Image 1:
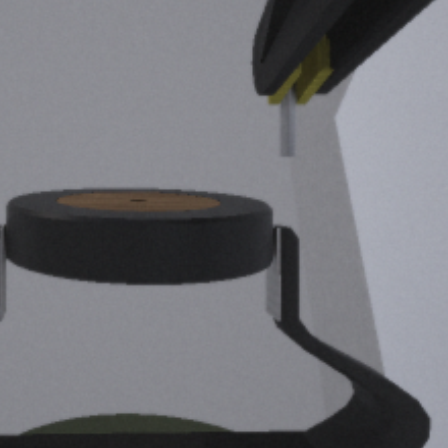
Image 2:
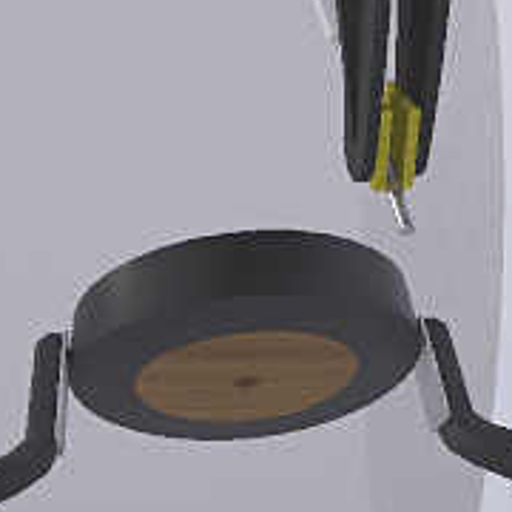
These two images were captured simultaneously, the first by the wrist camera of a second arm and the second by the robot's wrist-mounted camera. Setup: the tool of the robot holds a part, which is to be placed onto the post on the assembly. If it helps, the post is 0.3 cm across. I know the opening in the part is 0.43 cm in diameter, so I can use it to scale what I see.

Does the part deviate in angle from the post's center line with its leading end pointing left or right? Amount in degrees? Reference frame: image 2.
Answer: Right, 1°
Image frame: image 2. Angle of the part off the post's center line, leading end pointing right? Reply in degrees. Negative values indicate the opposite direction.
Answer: 1
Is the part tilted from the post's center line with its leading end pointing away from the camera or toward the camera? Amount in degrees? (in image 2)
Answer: Toward, 2°
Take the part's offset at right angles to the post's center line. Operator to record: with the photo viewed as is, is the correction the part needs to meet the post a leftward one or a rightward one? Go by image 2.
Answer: Rightward
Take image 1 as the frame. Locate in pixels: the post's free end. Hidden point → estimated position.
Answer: (288, 156)
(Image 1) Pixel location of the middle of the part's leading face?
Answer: (138, 200)
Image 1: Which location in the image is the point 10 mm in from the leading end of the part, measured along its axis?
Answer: (137, 248)
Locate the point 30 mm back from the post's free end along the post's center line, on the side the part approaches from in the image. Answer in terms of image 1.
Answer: (288, 312)
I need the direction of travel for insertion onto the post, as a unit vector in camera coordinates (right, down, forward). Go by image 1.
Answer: [0.01, -1.00, 0.03]
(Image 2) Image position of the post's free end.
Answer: (408, 231)
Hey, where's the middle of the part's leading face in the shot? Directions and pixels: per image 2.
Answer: (241, 324)
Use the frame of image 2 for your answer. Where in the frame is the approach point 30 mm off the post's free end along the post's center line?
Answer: (456, 388)
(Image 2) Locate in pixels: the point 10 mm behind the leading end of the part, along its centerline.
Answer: (246, 378)
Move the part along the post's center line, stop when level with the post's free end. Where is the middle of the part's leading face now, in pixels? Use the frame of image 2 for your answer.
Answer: (236, 277)
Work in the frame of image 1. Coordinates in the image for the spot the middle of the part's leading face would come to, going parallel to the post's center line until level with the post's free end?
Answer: (138, 155)
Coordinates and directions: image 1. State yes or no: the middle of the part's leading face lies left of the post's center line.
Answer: Yes
